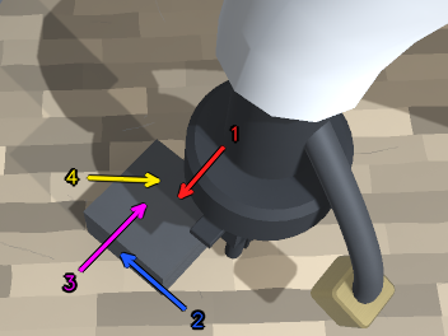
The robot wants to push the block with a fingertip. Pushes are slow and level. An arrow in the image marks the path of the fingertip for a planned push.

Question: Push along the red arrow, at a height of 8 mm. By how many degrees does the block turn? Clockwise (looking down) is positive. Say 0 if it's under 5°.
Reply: 0
